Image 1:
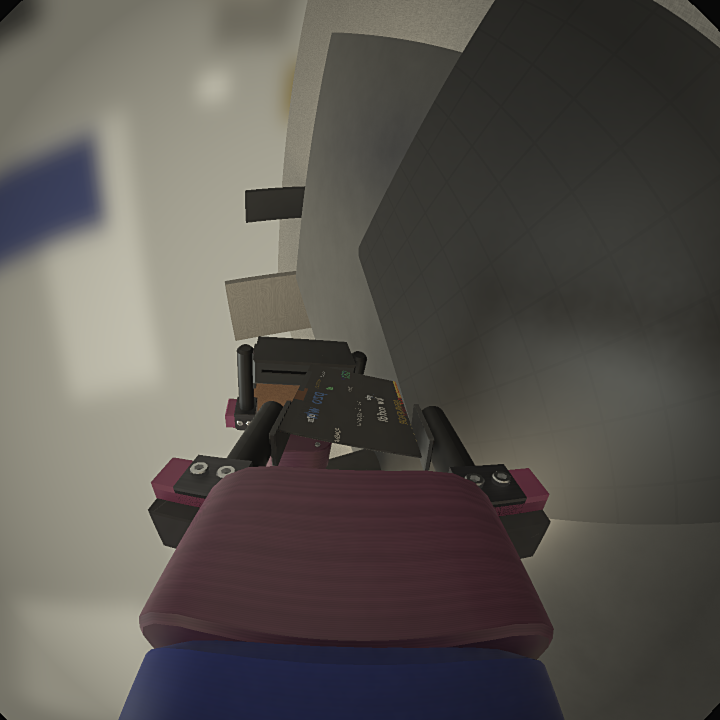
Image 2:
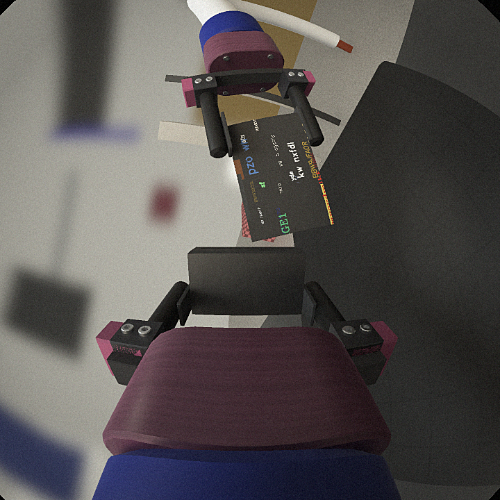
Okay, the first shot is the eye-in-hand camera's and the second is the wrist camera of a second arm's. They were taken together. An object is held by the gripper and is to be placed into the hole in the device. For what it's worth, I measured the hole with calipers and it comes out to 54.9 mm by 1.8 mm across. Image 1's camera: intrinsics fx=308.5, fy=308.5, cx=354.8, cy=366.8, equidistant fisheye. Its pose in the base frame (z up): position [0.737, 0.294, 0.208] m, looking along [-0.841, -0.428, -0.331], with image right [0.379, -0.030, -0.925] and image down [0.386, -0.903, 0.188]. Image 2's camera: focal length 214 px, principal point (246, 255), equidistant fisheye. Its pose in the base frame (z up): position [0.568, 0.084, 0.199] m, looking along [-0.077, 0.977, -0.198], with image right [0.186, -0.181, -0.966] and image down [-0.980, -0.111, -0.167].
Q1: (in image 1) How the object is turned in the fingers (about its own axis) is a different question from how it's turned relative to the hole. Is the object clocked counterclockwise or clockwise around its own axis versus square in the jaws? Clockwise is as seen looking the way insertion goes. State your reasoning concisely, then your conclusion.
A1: Across its leading end, its midline runs from (313, 364) to (393, 381)
Square in the fingers, that would run from (312, 372) to (394, 374)
So it's rolled about 11° clockwise
Answer: clockwise
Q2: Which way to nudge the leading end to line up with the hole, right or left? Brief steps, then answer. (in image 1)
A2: Leading end at (353, 373), hole at (305, 373)
Gap along the axis ≈ 8.8 mm
Pushed straight in, it lands at (351, 366)
Its miss has a component of 46.4 px right
Scale that way ≈ 1.56 px/mm
Offset = 46.4 / 1.56 = 29.7 mm
Answer: left
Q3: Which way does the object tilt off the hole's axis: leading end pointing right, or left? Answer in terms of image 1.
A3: right
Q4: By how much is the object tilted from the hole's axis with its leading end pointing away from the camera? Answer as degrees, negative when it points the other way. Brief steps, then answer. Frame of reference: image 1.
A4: If it were straight, the object would be seen about 32° from end-on
It's seen about 18° from end-on
Its back end leans 32 - 18 = 14° toward the camera, so its leading end points away from the camera
Answer: 14
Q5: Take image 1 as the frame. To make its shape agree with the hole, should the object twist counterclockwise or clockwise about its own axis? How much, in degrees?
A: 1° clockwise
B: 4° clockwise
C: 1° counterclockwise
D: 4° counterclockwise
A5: D
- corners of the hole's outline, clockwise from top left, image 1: (263, 370), (346, 374), (346, 376), (263, 372)
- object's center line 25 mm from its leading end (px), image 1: (353, 387)
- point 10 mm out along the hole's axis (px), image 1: (305, 381)
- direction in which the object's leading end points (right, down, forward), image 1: [0.00, -0.29, 0.96]
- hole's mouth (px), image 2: (247, 248)
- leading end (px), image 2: (293, 232)
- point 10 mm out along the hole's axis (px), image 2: (247, 231)
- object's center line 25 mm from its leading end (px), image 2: (284, 194)
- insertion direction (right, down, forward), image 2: [0.00, 0.98, 0.19]
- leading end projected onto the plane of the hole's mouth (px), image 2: (293, 246)
